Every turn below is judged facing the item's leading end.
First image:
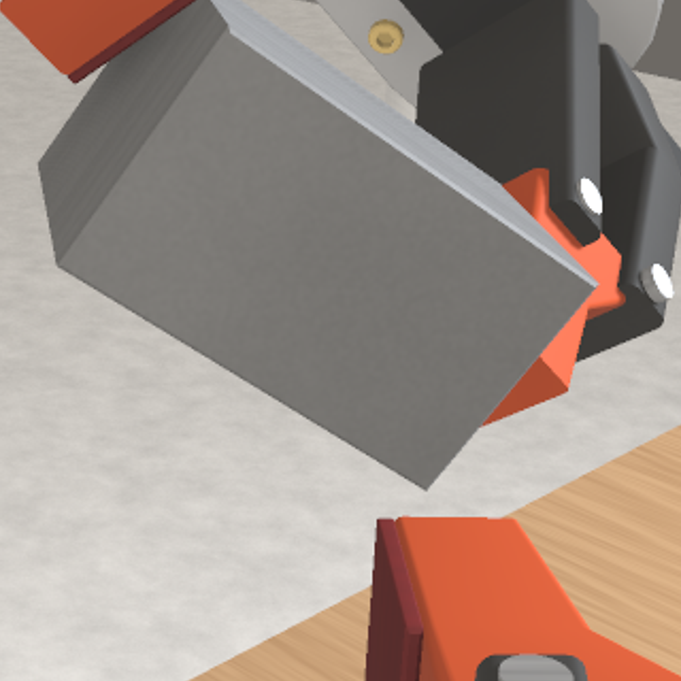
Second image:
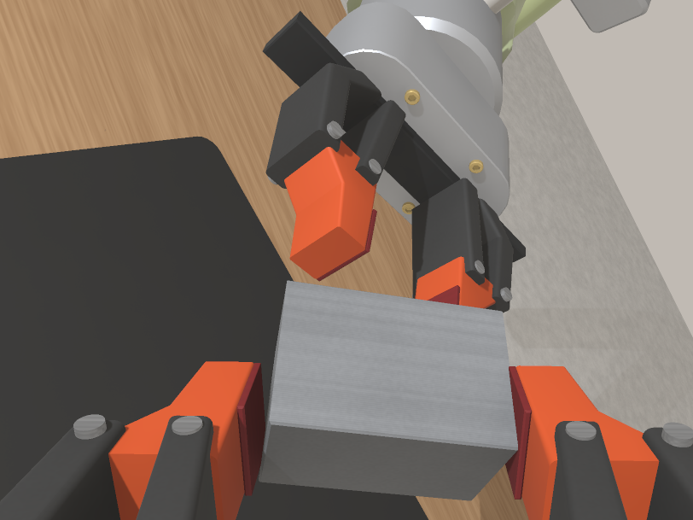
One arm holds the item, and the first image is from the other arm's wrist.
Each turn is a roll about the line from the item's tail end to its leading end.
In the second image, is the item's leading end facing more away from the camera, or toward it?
away
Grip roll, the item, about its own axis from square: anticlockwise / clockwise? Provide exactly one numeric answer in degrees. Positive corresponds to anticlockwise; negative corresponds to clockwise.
+12
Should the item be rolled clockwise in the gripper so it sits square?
yes
